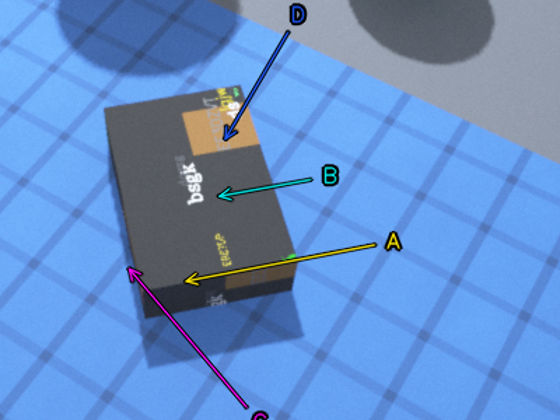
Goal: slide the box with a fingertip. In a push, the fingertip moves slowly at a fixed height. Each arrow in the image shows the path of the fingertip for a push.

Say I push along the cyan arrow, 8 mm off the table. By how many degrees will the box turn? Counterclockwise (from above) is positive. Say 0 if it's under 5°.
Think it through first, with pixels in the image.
The push goes from [310, 179] to [219, 196].
In the image, it goes mostly left.
The center of mass is at [195, 196].
The push's line passes through the center of mass.
Pushing left, through the center of mass, slides it with almost no turn.
Answer: 0
